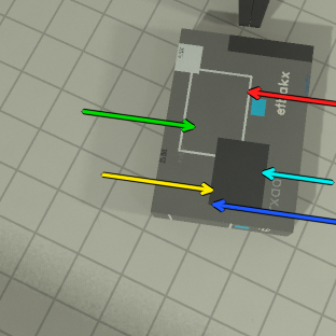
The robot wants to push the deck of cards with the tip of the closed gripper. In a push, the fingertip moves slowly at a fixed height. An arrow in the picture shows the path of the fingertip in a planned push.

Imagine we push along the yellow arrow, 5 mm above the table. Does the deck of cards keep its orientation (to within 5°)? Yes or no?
No

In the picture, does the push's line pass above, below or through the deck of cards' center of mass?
Below it

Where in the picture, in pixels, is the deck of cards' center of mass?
(234, 131)
